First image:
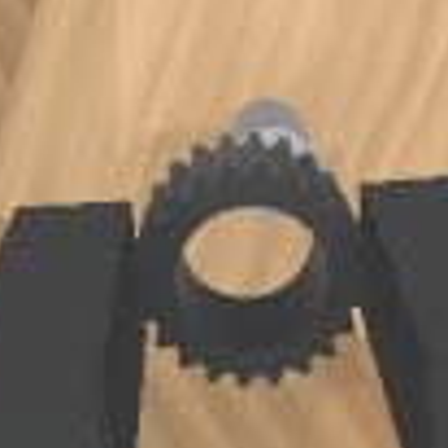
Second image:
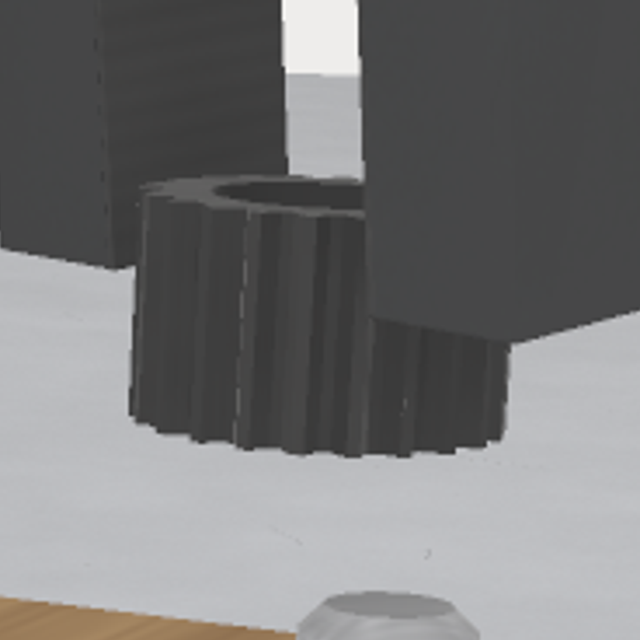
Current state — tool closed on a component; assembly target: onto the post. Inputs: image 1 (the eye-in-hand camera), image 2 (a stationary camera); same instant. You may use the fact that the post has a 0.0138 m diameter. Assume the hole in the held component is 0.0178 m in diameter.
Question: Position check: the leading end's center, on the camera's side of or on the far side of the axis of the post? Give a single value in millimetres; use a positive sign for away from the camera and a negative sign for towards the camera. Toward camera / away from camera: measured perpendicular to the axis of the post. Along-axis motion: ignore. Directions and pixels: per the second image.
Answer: 0.0
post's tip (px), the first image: (273, 176)
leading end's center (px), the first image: (246, 235)
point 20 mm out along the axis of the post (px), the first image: (278, 215)
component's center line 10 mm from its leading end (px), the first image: (249, 259)
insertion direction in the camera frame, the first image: [-0.04, -0.14, 0.99]
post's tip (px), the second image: (389, 604)
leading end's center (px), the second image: (315, 422)
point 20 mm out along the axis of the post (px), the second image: (400, 342)
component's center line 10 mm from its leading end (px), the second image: (323, 290)
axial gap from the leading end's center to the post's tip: 13.7 mm
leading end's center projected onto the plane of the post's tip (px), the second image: (308, 601)
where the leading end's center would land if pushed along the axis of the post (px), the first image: (245, 206)
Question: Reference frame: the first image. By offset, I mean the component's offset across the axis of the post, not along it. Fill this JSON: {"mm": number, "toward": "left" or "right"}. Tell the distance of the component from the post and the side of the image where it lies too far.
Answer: {"mm": 4.4, "toward": "left"}
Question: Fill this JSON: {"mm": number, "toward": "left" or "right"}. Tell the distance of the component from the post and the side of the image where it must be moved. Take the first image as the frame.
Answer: {"mm": 4.4, "toward": "right"}
